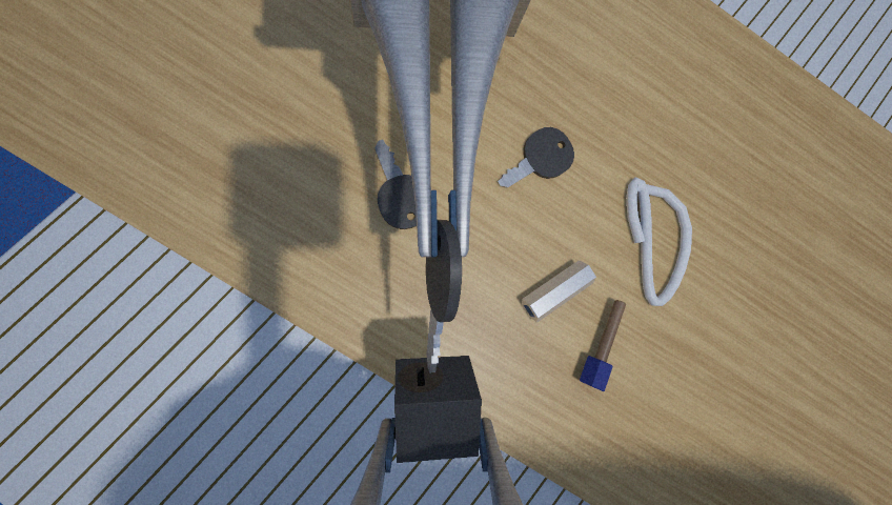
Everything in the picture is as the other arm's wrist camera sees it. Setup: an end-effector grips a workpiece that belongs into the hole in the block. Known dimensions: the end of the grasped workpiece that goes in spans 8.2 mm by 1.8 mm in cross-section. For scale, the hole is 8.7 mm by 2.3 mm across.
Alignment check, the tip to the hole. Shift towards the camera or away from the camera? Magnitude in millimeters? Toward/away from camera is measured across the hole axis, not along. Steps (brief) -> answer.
Tip at (431, 369), hole at (420, 376)
Gap along the axis ≈ 5.4 mm
Pushed straight in, it lands at (431, 384)
Its miss has a component of 8.3 px towards the camera
Scale that way ≈ 2.18 px/mm
Offset = 8.3 / 2.18 = 3.8 mm
Answer: Away, 3.8 mm
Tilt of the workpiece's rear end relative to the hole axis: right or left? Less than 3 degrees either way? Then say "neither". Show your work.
Tip at (431, 369)
30 mm back along its center line: (440, 279)
If it were straight, that would be at (431, 277)
The difference has a component of 8.6 px right
At about 3.71 px/mm, that's 8.6 / 3.71 = 2.3 mm
Its rear end leans asin(2.3 / 30) = 4° that way, so its tip points left
Answer: Right
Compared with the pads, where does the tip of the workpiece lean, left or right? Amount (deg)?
Left, 3 degrees
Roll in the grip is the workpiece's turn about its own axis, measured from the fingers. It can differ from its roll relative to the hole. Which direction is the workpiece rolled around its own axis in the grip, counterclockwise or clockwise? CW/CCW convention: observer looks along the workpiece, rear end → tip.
Counterclockwise
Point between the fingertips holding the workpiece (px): (443, 256)
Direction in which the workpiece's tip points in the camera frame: [-0.09, 0.93, 0.37]
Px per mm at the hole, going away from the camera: 2.1
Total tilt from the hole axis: 5 degrees
